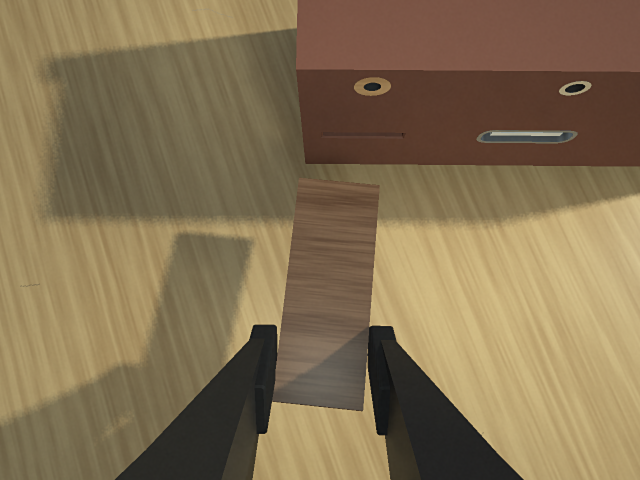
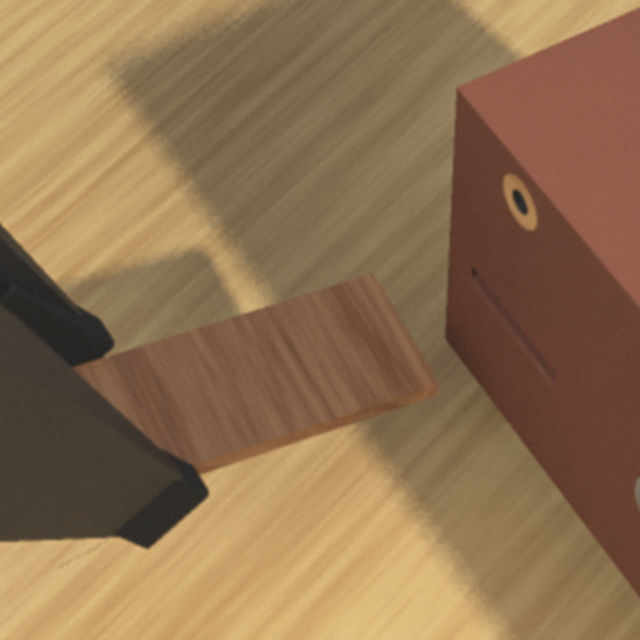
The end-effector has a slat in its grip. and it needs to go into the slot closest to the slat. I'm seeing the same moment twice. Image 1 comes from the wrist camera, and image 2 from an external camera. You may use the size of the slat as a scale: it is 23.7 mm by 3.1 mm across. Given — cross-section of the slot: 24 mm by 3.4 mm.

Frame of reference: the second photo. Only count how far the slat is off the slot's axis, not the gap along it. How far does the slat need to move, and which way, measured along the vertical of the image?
5.6 mm toward the bottom
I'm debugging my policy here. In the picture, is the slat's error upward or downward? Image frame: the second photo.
Upward
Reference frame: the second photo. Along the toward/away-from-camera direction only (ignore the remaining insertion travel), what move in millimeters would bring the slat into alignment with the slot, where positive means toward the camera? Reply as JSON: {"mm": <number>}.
{"mm": 4.2}
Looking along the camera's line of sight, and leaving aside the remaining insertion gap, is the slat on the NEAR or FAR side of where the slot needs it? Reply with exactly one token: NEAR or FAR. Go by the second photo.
FAR
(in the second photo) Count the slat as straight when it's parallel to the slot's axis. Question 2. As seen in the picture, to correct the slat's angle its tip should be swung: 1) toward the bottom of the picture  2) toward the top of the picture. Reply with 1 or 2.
2
